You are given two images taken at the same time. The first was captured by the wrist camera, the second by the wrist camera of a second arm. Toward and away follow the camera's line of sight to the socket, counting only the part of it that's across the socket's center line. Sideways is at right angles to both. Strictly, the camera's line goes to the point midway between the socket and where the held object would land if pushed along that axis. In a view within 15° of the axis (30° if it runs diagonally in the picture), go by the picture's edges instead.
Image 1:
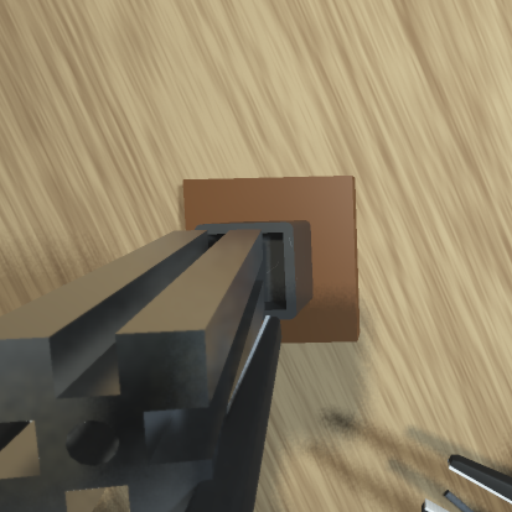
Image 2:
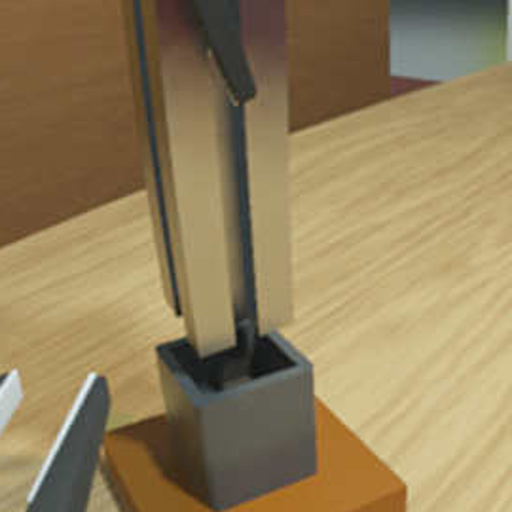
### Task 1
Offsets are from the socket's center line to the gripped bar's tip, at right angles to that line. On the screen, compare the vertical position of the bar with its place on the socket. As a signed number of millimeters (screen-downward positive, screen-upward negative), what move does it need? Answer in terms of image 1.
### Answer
+3.9 mm
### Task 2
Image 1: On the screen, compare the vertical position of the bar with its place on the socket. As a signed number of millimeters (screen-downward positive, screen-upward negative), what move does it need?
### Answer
+3.9 mm
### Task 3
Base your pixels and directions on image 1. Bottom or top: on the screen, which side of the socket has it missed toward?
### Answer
top
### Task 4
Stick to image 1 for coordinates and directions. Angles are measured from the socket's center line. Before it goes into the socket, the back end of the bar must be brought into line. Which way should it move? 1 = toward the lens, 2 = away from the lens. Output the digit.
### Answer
2
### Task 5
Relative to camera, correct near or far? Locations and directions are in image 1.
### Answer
Near
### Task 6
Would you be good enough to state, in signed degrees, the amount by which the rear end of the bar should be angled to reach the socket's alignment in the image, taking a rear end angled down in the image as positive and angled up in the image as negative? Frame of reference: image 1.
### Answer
-8°
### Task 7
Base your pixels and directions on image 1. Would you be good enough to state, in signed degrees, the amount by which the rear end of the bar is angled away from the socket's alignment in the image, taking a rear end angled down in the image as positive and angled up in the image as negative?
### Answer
+8°
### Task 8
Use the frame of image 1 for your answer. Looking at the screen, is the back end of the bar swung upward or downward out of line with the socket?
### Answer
downward
